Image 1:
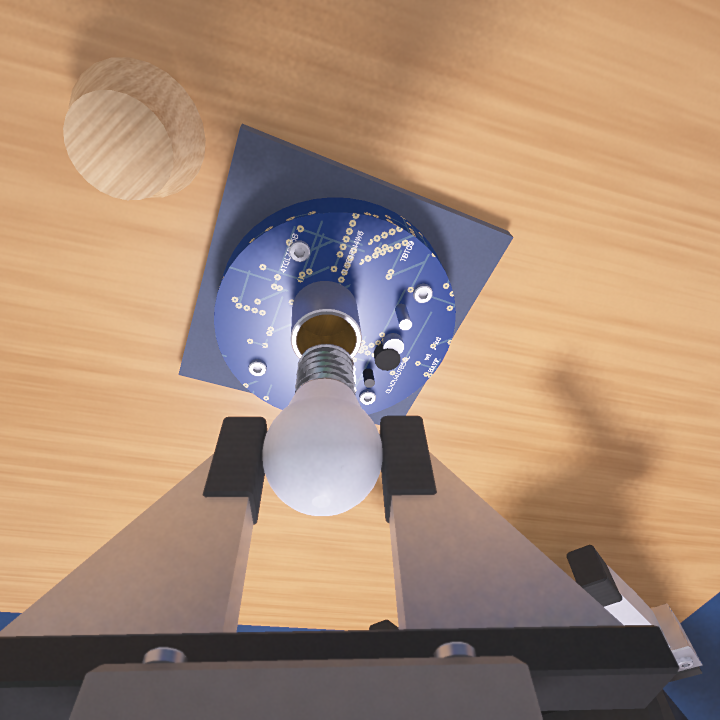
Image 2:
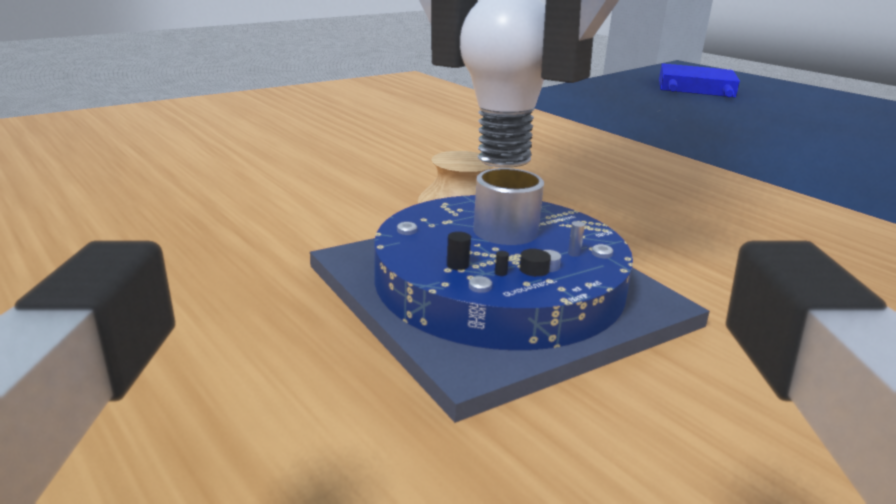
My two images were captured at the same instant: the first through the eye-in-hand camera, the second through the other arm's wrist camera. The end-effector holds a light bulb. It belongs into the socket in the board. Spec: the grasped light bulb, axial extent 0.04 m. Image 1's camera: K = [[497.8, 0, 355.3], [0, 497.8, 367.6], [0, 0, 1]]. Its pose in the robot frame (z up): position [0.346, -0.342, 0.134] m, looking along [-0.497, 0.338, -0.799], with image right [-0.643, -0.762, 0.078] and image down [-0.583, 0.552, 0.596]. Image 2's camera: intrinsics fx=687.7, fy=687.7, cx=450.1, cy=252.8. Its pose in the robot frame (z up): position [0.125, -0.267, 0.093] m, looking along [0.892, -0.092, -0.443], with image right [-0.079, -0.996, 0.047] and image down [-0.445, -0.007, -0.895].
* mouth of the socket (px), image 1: (326, 340)
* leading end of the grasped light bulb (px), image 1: (326, 366)
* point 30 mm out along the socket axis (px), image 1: (331, 424)
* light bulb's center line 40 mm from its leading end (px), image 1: (321, 499)
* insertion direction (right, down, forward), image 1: [-0.08, -0.60, 0.80]
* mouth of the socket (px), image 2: (510, 178)
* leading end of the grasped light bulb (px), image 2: (504, 160)
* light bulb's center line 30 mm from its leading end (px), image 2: (509, 37)
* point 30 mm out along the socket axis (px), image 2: (521, 62)
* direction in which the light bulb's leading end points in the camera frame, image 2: [-0.01, 0.91, 0.41]
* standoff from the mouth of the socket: 6 mm
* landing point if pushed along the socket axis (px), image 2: (502, 181)
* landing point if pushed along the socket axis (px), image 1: (325, 352)
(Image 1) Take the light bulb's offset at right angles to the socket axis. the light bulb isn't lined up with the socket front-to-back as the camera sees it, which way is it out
back, away from the camera
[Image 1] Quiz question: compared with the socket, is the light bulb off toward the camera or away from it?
Away from it
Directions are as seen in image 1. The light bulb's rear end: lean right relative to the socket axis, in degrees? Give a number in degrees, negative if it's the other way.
-3
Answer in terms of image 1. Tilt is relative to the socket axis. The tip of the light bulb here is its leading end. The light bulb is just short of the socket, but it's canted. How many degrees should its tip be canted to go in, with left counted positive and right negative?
+3°
